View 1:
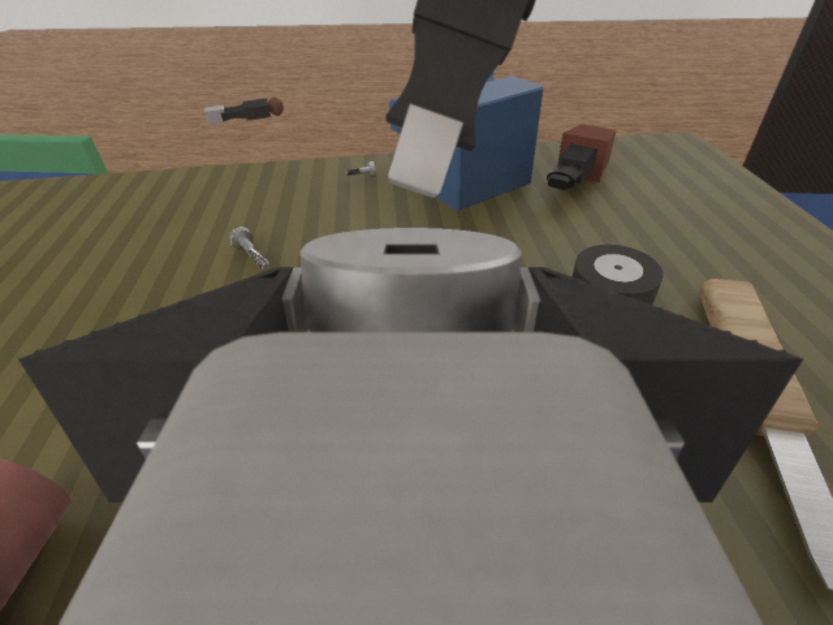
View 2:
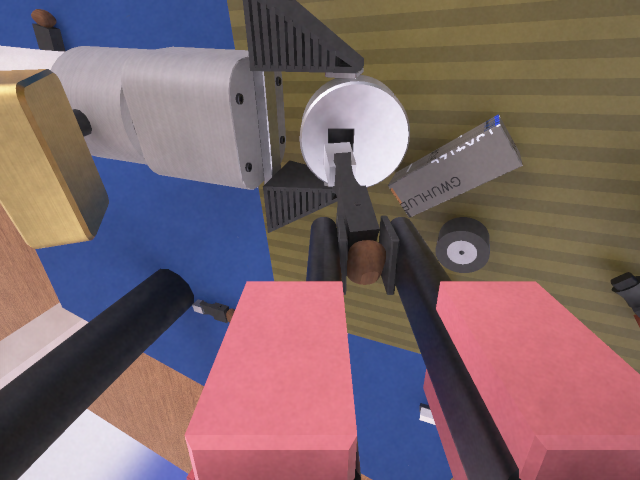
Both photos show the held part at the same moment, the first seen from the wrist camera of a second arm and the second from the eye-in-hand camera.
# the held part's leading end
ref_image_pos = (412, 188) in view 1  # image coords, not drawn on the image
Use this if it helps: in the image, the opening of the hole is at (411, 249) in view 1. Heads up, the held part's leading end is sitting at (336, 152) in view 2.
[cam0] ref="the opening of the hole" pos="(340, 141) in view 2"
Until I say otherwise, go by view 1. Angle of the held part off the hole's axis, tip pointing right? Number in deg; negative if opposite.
-18
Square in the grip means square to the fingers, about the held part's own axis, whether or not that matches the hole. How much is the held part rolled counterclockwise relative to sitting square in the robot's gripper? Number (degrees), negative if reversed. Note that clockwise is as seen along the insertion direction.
-1
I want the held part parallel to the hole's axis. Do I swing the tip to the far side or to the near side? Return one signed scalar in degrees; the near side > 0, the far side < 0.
-9
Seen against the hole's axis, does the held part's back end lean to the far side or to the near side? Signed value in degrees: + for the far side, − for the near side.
9
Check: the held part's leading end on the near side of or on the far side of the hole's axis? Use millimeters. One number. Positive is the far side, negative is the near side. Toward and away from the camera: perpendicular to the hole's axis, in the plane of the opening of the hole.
-2.7
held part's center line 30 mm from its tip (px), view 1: (458, 45)
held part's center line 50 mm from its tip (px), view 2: (360, 245)
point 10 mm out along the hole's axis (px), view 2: (341, 149)
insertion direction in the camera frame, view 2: [0.00, -0.57, 0.82]
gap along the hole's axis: 13.6 mm
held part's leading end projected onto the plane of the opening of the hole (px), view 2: (335, 141)
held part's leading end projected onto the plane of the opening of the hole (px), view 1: (412, 251)
